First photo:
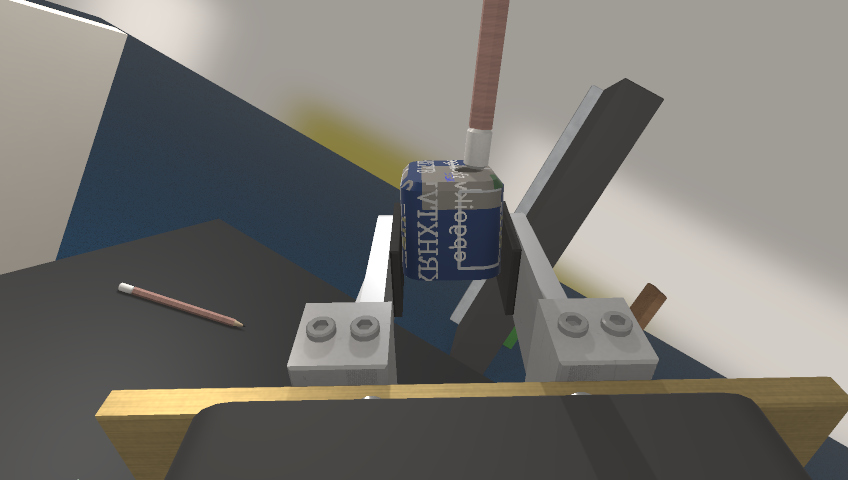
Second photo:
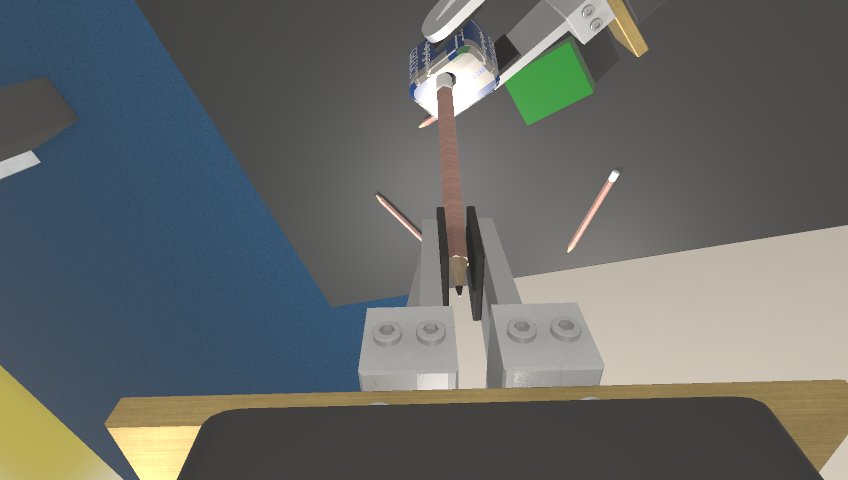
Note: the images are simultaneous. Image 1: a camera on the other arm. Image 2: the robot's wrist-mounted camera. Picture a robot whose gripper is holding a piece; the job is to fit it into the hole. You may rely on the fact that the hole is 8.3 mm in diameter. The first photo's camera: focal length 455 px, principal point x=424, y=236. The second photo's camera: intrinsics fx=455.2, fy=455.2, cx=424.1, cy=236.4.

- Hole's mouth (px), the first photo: x=468, y=169
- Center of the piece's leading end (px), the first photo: x=475, y=166
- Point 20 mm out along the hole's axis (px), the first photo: x=470, y=98
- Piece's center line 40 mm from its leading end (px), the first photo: x=494, y=16
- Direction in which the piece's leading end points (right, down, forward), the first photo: [-0.08, 0.92, 0.39]
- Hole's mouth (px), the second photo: x=446, y=80
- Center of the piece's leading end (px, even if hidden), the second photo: x=443, y=79
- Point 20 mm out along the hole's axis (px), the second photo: x=449, y=110
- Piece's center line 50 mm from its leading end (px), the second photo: x=448, y=150
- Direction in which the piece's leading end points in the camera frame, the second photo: [-0.01, -0.75, 0.66]
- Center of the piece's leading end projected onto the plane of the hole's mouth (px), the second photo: x=443, y=78
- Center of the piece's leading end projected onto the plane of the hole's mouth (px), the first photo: x=475, y=169
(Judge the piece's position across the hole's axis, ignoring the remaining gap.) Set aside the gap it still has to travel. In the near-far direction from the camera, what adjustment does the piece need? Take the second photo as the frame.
Move it farther from the camera.
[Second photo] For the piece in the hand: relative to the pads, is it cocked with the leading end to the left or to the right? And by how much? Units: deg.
0°
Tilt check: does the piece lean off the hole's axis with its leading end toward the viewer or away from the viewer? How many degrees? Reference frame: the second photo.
Away, 7°
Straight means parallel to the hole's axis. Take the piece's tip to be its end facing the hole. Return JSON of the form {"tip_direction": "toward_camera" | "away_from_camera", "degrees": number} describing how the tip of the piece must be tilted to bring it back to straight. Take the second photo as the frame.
{"tip_direction": "toward_camera", "degrees": 7}
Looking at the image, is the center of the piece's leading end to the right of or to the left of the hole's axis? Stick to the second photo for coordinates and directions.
Left
